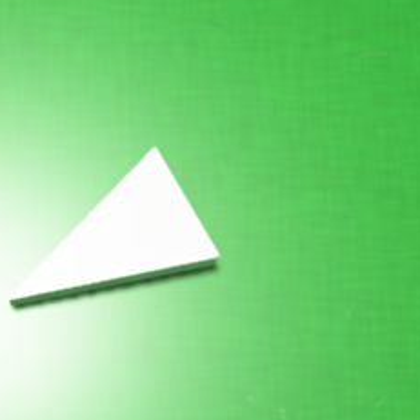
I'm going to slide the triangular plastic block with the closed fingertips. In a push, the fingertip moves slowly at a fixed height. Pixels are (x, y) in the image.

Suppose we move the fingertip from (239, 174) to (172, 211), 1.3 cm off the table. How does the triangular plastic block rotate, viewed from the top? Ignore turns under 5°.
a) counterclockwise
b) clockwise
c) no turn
c
